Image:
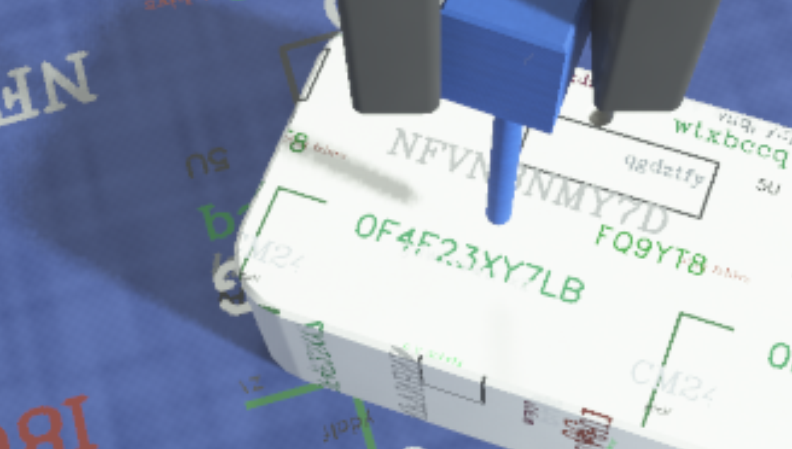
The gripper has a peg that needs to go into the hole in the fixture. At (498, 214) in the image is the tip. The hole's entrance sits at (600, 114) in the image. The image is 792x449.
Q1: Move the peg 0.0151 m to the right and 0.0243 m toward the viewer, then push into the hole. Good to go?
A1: No. That move goes the wrong way. Swing the peg's back end 2.7 degrees to the left and 6.0 degrees away from the viewer, pivoting on its tip. Shift the peg 0.0151 m to the right and 0.0243 m away from the viewer. Then push it straight in.
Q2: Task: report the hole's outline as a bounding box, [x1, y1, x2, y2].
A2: [587, 102, 614, 126]
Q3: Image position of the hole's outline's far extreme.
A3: (601, 102)
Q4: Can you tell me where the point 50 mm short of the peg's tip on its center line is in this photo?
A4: (515, 58)
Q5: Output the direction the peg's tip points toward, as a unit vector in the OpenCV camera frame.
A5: [0.02, 0.23, 0.97]
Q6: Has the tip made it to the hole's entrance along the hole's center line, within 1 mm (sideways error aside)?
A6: No
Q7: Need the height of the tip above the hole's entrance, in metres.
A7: 0.0087 m
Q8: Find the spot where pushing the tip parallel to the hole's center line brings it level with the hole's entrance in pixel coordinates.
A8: (498, 239)
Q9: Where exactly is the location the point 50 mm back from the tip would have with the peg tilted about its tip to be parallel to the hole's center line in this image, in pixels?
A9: (499, 18)
